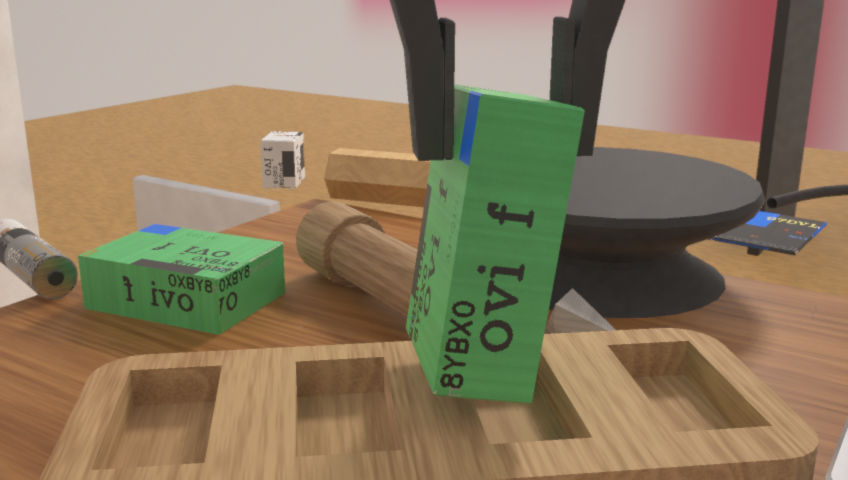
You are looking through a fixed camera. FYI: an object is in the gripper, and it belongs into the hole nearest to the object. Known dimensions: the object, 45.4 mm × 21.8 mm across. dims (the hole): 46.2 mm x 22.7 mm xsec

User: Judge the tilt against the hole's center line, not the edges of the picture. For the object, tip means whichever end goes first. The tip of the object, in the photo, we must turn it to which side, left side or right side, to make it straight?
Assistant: right
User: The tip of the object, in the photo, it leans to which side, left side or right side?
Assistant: left
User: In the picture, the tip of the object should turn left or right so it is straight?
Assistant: right
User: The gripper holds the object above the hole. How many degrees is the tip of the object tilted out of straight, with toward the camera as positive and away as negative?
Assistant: +7°
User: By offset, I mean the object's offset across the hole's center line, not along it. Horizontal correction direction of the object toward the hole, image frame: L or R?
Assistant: R
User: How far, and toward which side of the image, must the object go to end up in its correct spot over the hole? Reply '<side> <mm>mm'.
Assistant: right 13.1mm
